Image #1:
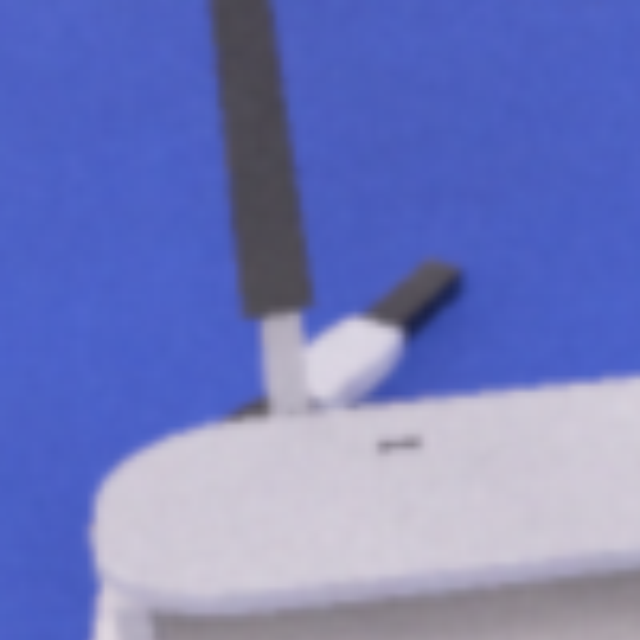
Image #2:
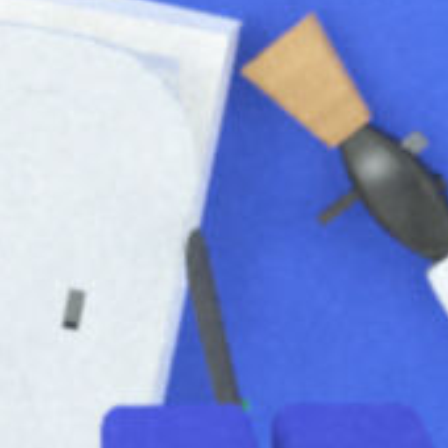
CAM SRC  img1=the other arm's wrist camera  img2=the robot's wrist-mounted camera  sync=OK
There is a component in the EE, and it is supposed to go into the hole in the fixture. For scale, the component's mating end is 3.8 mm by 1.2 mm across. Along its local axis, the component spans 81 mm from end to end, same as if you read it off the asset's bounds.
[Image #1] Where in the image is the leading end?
(290, 411)

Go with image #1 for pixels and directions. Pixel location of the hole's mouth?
(399, 444)

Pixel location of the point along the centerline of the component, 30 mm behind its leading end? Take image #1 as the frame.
(253, 106)

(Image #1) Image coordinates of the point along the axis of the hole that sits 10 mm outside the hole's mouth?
(389, 343)

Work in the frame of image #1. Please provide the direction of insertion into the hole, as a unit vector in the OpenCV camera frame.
[0.05, 0.91, 0.40]

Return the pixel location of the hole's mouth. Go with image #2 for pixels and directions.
(73, 309)

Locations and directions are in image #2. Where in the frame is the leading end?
(190, 234)

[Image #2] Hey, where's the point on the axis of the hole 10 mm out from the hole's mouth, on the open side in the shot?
(74, 343)

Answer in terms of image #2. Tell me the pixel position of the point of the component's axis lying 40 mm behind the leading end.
(222, 374)

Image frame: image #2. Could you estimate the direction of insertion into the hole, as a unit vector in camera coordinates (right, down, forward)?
[0.01, -0.15, 0.99]

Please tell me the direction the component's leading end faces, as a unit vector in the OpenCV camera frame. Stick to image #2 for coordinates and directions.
[0.01, -0.15, 0.99]

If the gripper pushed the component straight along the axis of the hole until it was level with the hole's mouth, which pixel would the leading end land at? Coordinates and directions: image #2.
(190, 233)

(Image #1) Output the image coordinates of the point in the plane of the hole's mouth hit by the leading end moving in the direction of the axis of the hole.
(290, 412)

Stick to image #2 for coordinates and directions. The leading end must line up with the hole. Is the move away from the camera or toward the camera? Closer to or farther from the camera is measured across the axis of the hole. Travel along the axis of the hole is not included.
Away

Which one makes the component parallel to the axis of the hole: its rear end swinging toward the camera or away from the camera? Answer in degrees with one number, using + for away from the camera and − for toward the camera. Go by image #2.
0

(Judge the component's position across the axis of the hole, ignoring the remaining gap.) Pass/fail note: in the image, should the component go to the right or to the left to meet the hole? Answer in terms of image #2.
To the left

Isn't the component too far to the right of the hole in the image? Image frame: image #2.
Yes

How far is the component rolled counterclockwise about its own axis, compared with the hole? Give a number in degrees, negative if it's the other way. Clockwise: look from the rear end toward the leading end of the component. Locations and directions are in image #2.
14
